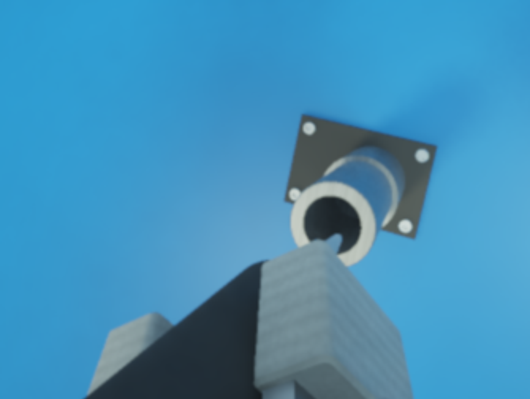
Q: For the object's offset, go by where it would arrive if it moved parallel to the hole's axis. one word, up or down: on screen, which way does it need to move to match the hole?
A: down
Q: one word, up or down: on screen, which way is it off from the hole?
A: up
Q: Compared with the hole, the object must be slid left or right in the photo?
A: Left
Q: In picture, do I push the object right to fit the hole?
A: No
